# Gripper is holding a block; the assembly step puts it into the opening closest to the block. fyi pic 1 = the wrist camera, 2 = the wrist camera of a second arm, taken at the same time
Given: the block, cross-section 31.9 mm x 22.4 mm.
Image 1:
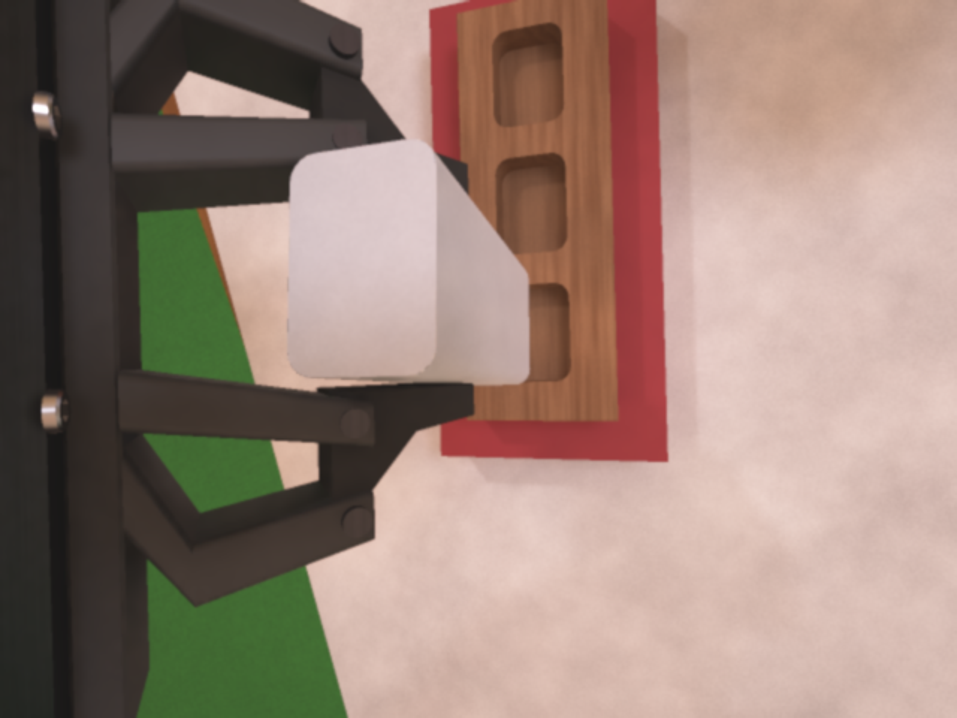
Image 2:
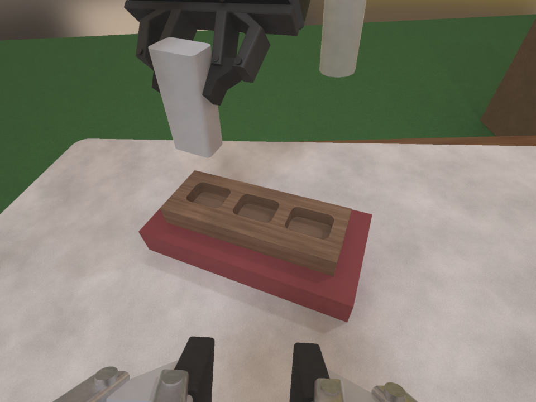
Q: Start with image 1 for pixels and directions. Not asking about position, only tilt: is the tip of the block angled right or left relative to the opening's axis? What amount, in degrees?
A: 0°

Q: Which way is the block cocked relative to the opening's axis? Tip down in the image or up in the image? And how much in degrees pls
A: down, 4°

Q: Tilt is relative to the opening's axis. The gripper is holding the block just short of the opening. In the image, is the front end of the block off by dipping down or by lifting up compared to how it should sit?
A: down

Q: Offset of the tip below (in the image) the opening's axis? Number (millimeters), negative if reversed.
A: 0

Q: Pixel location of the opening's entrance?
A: (534, 332)

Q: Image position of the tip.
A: (488, 325)

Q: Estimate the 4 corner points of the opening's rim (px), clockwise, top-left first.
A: (498, 286), (568, 281), (571, 381), (500, 382)

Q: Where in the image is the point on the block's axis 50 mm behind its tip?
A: (416, 289)

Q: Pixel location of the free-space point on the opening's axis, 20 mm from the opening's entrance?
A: (524, 330)

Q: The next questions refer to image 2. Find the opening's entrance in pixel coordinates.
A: (208, 194)

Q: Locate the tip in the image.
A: (199, 145)

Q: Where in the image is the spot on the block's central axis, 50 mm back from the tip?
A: (186, 80)

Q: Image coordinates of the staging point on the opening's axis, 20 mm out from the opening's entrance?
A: (203, 177)

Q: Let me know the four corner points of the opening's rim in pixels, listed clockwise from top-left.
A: (199, 181), (232, 189), (218, 209), (183, 199)

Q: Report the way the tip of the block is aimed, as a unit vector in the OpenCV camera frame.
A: [-0.02, 0.69, 0.73]

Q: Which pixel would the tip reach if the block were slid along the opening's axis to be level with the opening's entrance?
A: (211, 191)

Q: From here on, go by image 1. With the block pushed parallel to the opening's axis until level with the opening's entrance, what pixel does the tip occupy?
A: (520, 333)

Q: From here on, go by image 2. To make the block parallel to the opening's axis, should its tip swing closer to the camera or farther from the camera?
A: closer

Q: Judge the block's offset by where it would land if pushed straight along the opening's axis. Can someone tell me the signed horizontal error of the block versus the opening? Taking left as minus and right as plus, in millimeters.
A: +3 mm
